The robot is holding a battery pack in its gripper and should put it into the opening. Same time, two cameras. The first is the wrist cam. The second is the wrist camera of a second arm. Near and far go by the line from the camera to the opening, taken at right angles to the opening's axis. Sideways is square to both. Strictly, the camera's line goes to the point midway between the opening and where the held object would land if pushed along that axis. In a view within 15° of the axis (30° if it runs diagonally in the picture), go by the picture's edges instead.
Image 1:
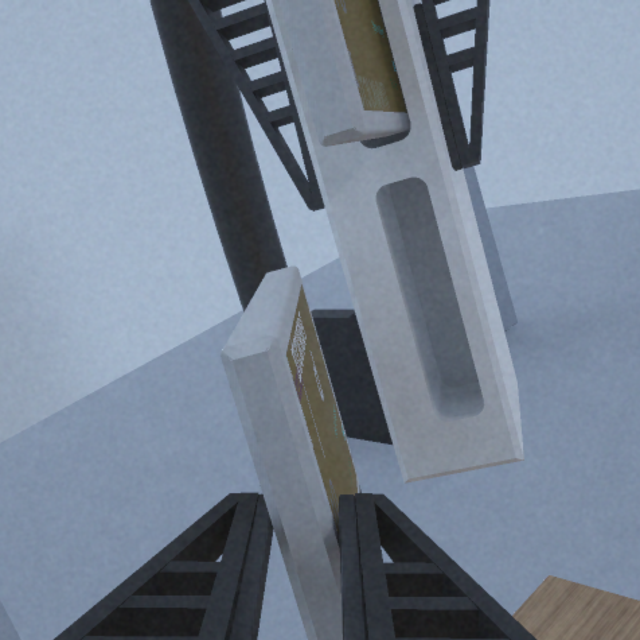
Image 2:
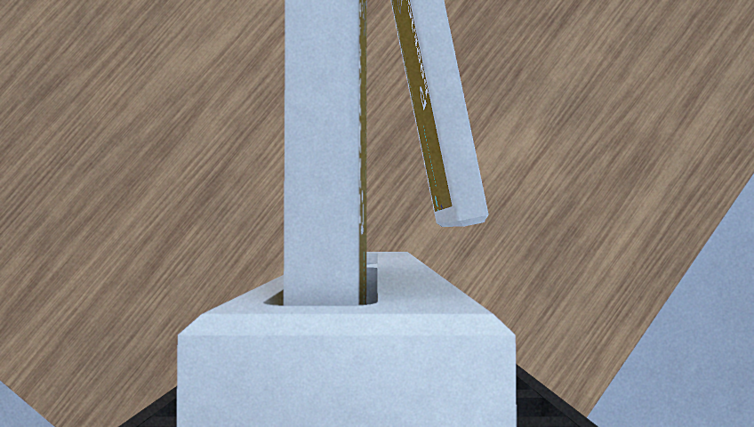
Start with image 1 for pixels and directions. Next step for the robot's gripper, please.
Swing the battery pack's tail end 8 deg to the left and 8 deg away from the viewer, pivoting on its tip. Move the battery pack 0.014 m to the right and 0.025 m toward the viewer. Then slide it straight in.
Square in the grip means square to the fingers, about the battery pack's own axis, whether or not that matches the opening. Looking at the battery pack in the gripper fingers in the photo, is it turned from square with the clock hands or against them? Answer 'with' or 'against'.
against
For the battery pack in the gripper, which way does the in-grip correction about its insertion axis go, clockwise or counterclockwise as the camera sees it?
clockwise
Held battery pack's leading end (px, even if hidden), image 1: [312, 379]
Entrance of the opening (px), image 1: [430, 303]
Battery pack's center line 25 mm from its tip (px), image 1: [310, 412]
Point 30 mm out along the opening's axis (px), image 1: [418, 338]
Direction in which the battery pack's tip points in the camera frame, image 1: [0.00, -0.18, 0.98]
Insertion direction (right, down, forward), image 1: [0.19, -0.23, 0.95]
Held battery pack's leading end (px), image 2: [459, 225]
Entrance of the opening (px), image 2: [355, 257]
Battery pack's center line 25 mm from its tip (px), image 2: [440, 134]
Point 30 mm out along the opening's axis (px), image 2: [355, 139]
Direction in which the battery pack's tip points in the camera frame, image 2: [0.20, 0.98, -0.03]
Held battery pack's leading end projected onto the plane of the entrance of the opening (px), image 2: [459, 256]
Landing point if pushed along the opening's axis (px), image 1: [320, 368]
